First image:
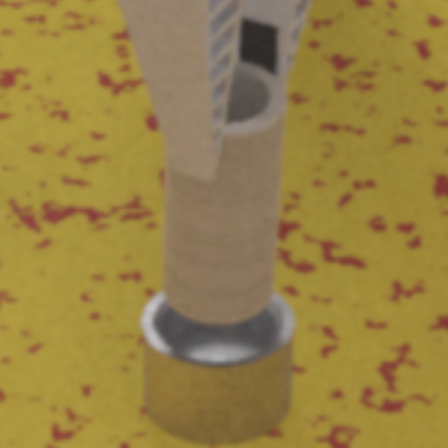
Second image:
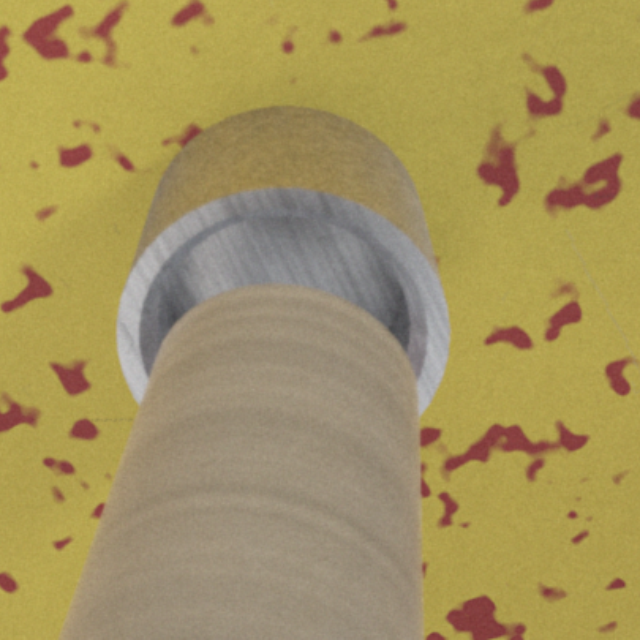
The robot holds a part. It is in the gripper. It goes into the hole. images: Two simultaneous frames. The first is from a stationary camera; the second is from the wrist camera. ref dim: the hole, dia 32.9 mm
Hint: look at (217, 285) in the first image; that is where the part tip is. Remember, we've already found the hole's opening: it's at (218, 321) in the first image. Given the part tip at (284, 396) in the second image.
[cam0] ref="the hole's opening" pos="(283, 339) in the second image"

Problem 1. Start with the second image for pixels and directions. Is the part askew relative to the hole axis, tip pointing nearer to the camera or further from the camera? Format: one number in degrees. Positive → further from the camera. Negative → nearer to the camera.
-4.6
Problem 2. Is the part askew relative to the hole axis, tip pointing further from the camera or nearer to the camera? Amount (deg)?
4.6° nearer
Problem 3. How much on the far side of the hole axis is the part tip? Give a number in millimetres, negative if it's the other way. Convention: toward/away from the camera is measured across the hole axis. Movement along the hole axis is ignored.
-0.4
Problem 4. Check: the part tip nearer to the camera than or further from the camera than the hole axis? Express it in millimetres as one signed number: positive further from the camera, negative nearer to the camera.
-0.4
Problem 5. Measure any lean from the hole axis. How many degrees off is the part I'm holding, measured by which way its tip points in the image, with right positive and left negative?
5.3°
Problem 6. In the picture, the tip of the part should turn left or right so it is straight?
left
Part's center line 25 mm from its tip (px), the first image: (221, 216)
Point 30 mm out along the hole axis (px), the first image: (219, 231)
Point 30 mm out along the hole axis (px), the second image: (277, 518)
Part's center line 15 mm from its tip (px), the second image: (268, 499)
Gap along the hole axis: 11.7 mm
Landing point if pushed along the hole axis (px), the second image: (285, 337)
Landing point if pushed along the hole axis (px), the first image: (217, 320)
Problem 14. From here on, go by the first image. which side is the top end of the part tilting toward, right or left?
right
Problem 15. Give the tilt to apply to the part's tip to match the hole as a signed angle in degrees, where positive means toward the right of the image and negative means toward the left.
+1.5°
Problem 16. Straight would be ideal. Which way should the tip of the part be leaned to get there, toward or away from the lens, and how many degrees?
Toward the lens, 6.9°
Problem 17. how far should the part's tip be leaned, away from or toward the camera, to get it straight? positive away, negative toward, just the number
-6.9°
